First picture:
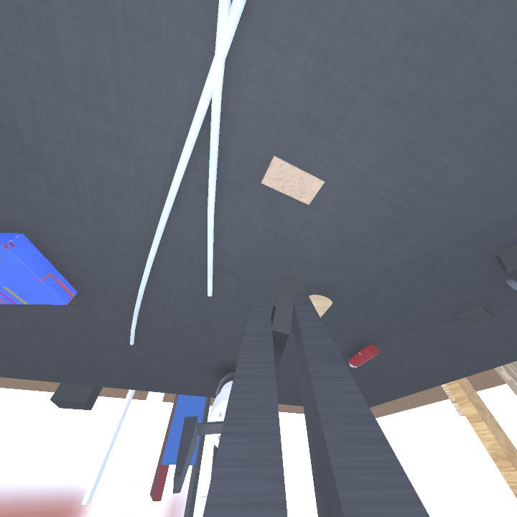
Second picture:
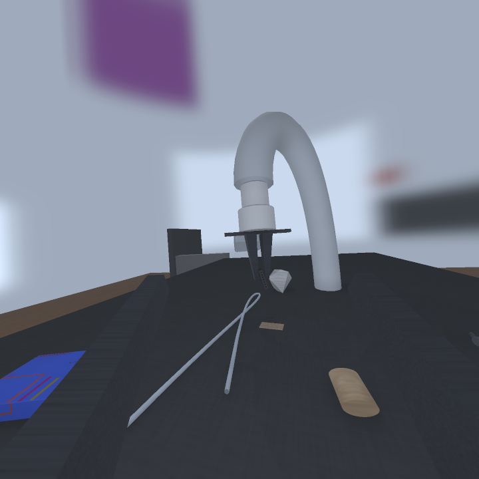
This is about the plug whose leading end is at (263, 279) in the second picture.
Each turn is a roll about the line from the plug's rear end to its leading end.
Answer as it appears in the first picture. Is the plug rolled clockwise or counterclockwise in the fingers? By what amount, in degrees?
Clockwise, 14°
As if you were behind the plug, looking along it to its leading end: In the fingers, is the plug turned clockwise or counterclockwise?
Clockwise
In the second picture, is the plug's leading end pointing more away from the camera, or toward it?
Toward
